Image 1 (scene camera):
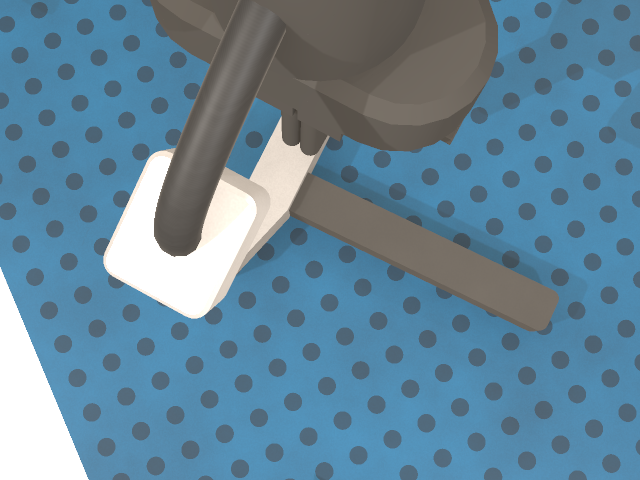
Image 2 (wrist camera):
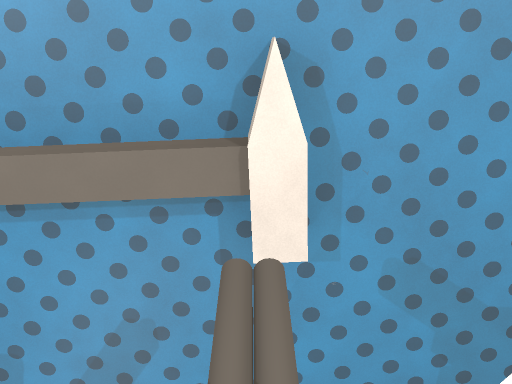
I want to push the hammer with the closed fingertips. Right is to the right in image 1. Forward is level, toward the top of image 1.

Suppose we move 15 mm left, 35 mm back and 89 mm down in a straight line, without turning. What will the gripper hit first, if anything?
The hammer
